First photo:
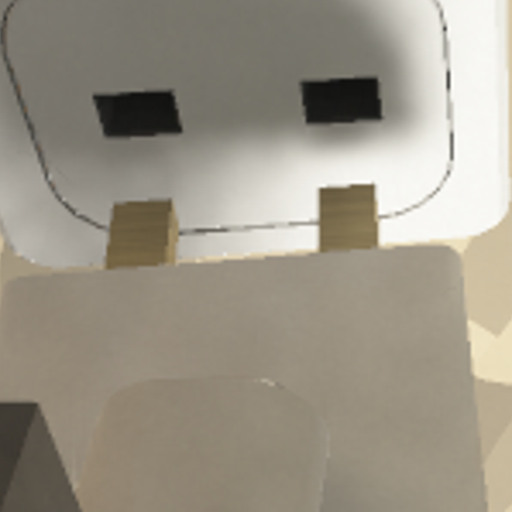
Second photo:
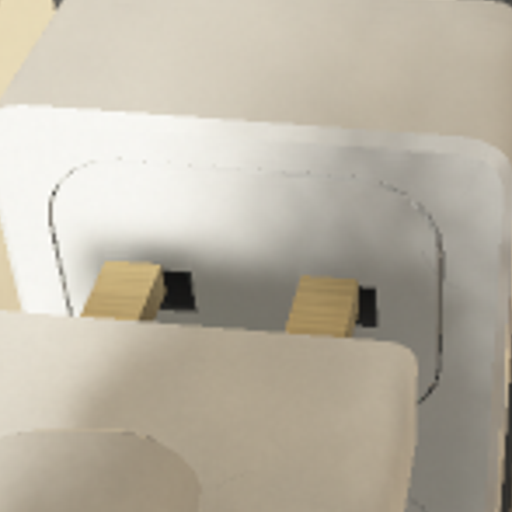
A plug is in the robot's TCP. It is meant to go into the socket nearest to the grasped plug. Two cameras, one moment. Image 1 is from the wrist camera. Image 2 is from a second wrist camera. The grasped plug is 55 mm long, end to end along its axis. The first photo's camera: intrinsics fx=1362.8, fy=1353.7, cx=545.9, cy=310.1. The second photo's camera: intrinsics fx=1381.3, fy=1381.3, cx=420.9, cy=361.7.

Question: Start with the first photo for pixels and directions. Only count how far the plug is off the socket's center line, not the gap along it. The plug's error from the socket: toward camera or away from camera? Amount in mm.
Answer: Away from camera, 8 mm.
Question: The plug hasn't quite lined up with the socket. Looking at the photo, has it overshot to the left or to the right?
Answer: It has overshot to the right.
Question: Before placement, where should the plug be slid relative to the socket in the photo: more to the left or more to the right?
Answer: It should be slid more to the left.
